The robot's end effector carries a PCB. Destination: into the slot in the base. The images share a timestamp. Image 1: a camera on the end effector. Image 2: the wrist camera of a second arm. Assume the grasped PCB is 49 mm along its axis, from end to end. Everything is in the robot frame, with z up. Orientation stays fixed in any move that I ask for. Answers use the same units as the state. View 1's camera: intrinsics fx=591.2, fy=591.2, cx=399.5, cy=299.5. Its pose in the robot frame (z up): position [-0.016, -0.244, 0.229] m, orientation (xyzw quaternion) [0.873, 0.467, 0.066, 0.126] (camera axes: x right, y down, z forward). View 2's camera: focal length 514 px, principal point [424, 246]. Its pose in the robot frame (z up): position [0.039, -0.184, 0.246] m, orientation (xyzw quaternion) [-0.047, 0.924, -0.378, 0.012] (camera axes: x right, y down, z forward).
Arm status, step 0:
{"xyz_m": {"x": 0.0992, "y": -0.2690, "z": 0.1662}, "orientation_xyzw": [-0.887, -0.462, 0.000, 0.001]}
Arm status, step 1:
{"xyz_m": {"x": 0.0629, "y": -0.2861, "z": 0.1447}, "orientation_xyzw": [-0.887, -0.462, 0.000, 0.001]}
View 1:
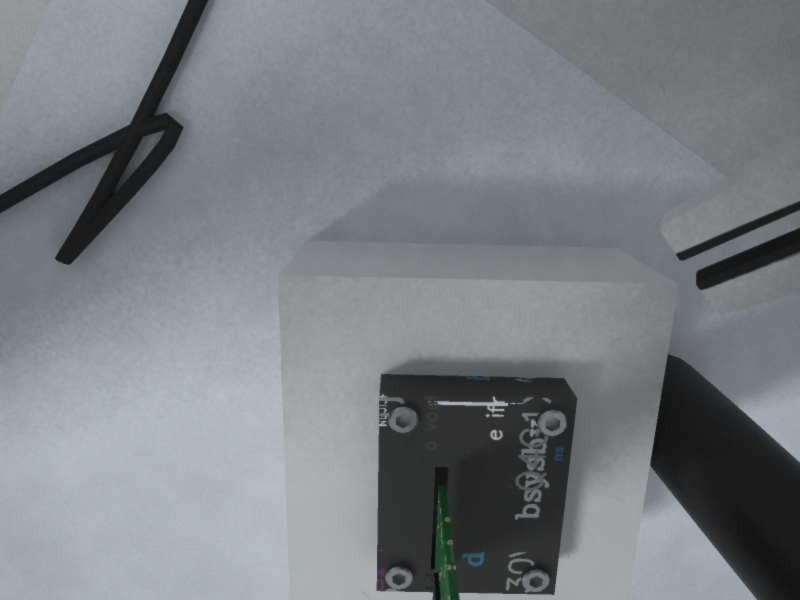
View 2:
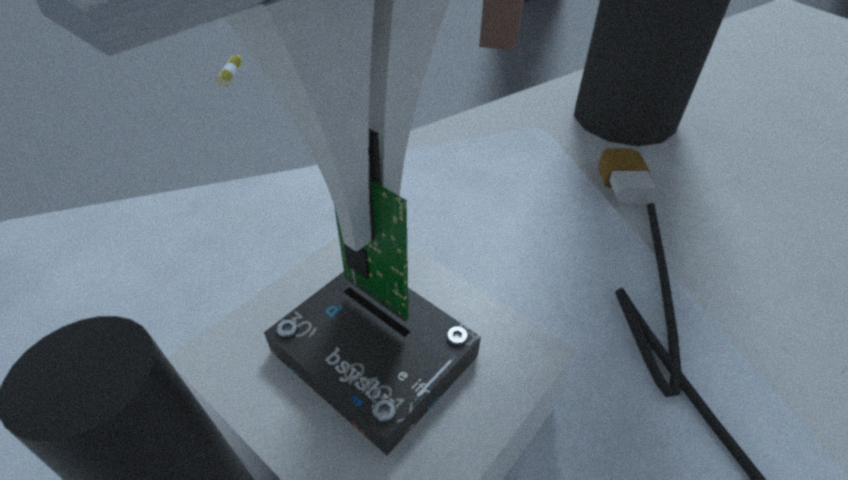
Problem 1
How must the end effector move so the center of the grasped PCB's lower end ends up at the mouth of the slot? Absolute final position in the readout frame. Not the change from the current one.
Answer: {"x": 0.0632, "y": -0.2859, "z": 0.1383}
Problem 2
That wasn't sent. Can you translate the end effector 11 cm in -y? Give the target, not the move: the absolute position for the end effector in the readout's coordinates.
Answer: {"x": 0.0629, "y": -0.3961, "z": 0.1447}
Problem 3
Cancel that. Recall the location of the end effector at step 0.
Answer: {"x": 0.0992, "y": -0.2690, "z": 0.1662}
